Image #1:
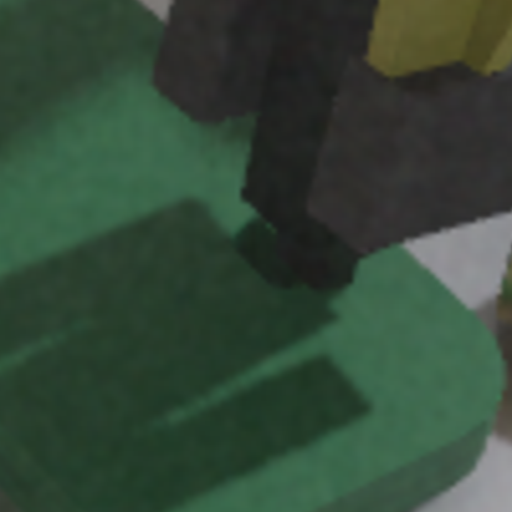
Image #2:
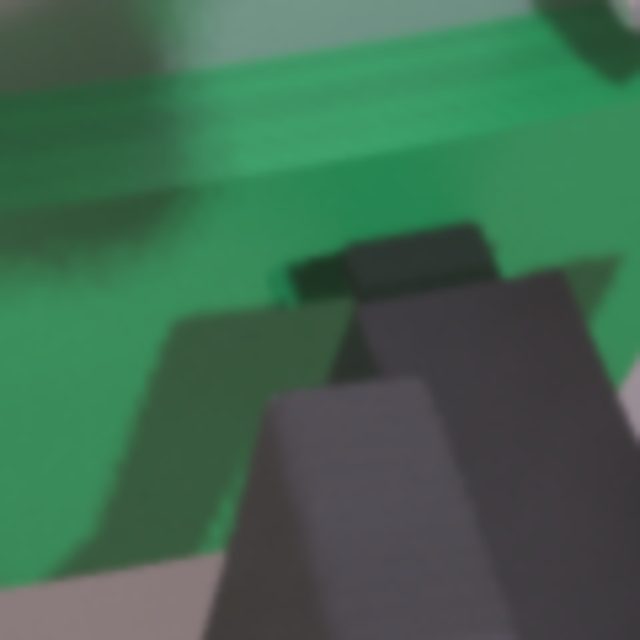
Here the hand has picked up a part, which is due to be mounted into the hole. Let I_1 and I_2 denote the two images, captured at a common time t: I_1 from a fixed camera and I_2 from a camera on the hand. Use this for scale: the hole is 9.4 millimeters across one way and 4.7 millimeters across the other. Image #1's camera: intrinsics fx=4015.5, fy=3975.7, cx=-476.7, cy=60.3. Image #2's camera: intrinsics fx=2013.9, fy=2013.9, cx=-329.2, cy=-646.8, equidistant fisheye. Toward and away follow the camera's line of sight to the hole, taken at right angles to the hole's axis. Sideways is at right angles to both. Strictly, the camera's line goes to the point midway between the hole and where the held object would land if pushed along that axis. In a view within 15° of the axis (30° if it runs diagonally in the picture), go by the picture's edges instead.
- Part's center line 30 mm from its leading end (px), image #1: [365, 22]
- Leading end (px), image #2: [404, 250]
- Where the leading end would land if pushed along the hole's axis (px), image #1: [308, 268]
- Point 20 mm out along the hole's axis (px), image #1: [306, 101]
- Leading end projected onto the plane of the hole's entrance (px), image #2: [403, 246]
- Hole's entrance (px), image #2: [344, 274]
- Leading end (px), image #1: [309, 266]
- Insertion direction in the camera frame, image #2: [-0.09, -0.49, 0.87]
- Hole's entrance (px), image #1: [271, 254]
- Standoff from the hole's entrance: 0.3 mm
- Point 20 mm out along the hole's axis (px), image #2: [460, 578]
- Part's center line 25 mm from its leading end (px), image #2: [552, 633]
